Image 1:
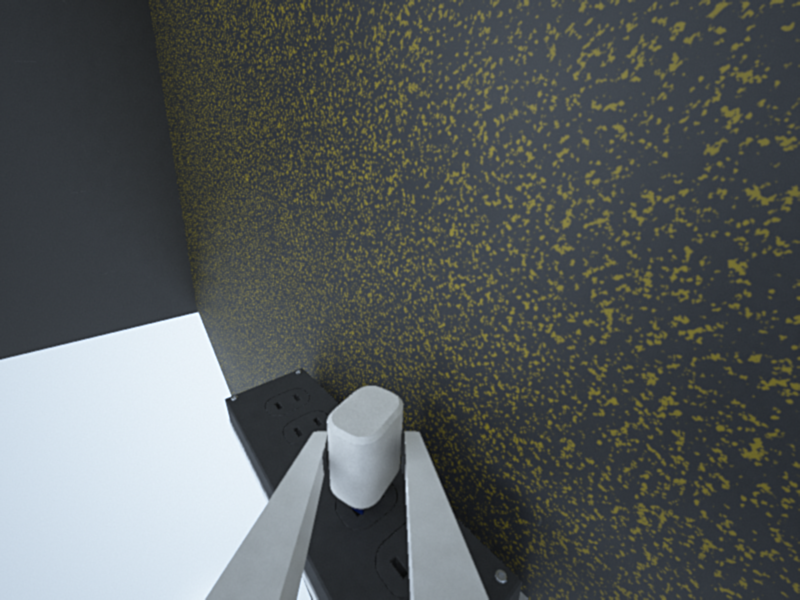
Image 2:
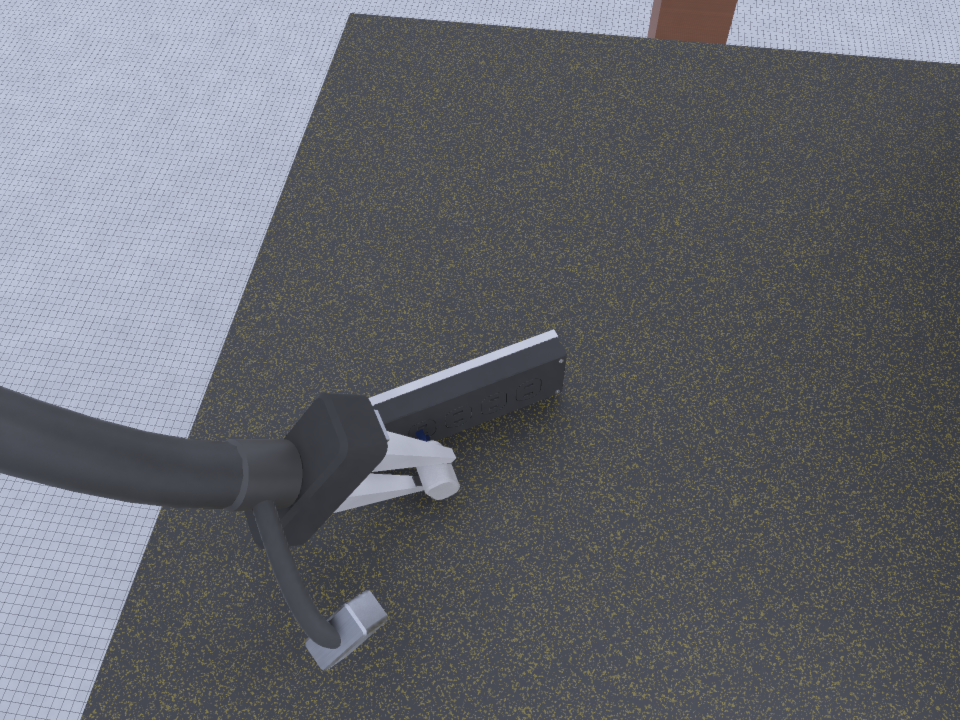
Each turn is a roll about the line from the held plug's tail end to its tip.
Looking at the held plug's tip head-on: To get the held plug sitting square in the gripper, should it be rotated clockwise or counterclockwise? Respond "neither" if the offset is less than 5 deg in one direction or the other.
Clockwise

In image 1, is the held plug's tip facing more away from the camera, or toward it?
Away

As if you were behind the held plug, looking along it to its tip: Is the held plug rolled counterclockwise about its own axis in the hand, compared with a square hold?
No
